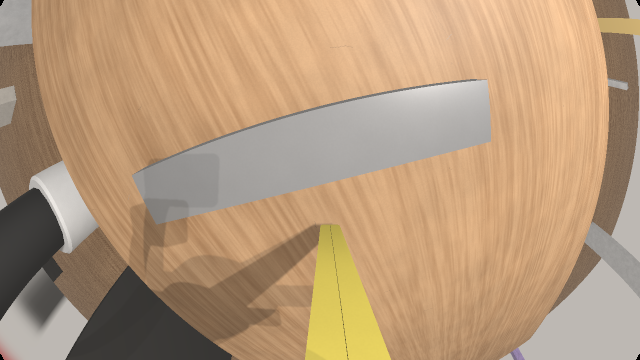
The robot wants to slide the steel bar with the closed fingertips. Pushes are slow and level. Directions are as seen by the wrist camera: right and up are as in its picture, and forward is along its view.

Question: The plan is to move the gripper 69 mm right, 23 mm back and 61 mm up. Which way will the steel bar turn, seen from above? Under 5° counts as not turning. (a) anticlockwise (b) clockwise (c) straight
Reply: a
